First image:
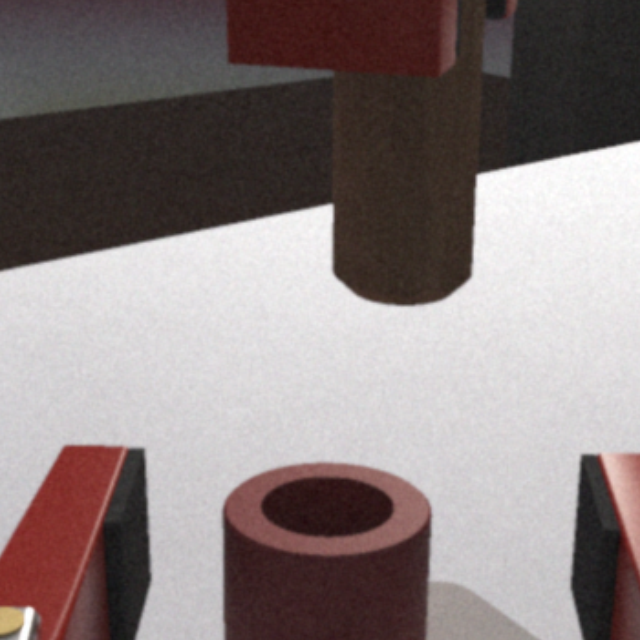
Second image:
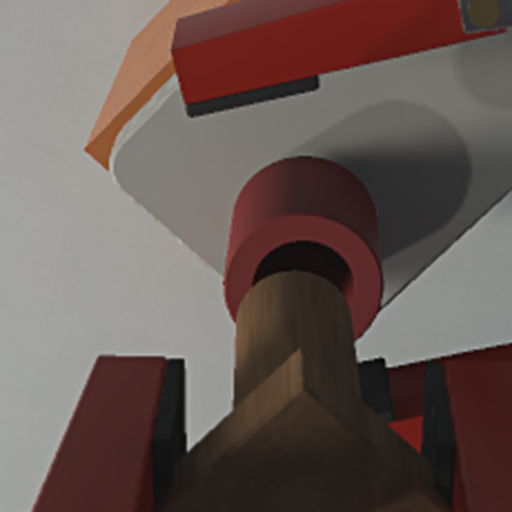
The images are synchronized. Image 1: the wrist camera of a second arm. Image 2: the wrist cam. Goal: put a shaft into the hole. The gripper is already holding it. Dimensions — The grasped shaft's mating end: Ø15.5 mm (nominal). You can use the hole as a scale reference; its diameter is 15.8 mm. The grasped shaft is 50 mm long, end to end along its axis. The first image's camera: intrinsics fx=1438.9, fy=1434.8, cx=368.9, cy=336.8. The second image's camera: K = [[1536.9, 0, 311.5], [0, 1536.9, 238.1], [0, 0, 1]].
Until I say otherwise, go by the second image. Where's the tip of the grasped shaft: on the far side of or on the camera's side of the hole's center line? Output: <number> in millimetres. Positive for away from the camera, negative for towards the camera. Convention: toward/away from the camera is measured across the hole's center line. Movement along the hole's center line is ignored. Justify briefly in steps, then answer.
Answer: The second image: tip at (293, 317), hole at (303, 288)
The first image: tip at (401, 287), hole at (327, 505)
Let g be the gap along the axis, d the offset away from the second image's camera, and s the offset to the right in the second image
s ≈ -1.3 mm
In the second image it looks 4.0 mm out along the axis: 0.4 g + 0.92 d + 0.01 s = 4.0
In the first image it looks 24.2 mm out along the axis: 0.89 g + 0.12 d - 0.44 s = 24.2
Solving: g = 27.6 mm, d = -7.6 mm
So: -7.6

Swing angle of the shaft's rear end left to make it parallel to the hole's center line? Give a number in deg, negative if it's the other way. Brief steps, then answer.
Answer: Tip at (293, 317)
30 mm back along its center line: (298, 426)
If it were straight, that would be at (290, 426)
The difference has a component of 8.6 px right
At about 8.58 px/mm, that's 8.6 / 8.58 = 1.0 mm
Its rear end leans asin(1.0 / 30) = 2° that way, so its tip points left
So: 2
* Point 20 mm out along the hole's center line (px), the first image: (330, 347)
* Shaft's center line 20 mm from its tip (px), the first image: (406, 110)
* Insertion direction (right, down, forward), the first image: [-0.03, 0.94, 0.35]
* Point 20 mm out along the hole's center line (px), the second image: (302, 345)
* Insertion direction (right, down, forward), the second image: [0.00, -0.37, 0.93]
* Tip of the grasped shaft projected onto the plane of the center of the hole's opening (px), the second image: (296, 241)
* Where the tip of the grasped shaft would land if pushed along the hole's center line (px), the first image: (393, 509)

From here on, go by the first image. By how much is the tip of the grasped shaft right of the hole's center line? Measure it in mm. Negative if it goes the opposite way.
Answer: 7.8

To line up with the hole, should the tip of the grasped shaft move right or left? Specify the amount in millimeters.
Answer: Left, 7.8 mm
